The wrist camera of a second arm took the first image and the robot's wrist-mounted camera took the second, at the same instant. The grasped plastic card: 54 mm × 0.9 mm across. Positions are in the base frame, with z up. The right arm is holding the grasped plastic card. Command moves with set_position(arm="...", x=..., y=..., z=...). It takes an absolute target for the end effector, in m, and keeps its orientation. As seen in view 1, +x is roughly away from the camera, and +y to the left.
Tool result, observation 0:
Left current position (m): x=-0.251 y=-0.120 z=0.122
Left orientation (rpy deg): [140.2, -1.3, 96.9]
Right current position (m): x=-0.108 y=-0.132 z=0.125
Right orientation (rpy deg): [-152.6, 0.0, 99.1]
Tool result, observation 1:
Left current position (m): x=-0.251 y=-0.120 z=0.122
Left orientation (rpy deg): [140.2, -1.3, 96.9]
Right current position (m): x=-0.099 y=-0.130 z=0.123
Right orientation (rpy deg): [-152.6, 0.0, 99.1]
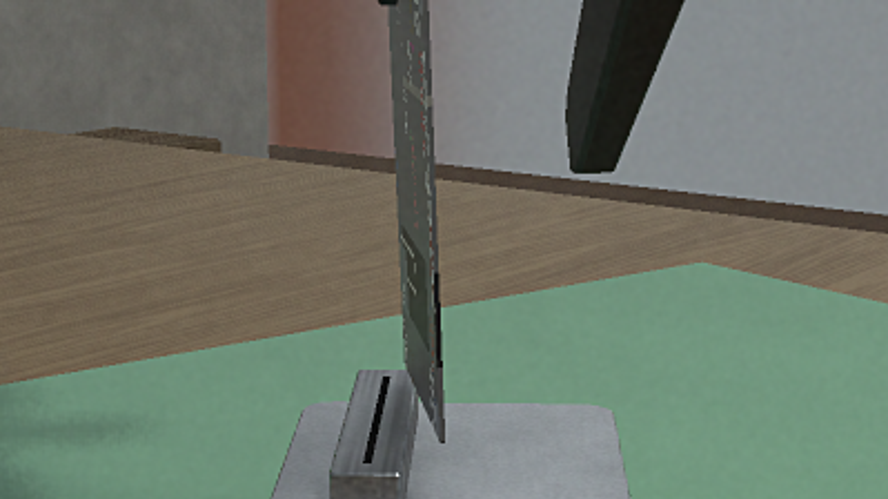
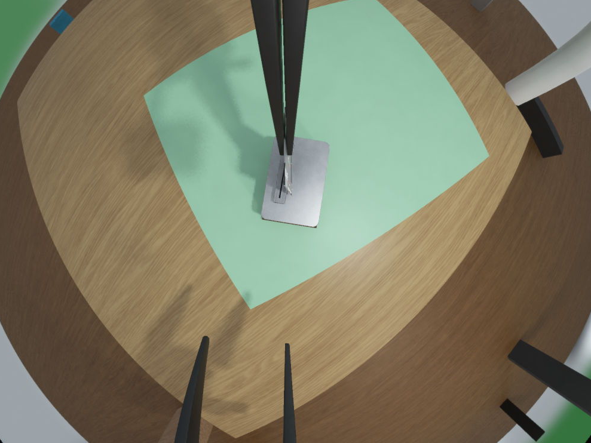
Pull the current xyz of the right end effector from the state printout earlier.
x=-0.099 y=-0.130 z=0.123
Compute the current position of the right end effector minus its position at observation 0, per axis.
x=0.009 y=0.002 z=-0.002
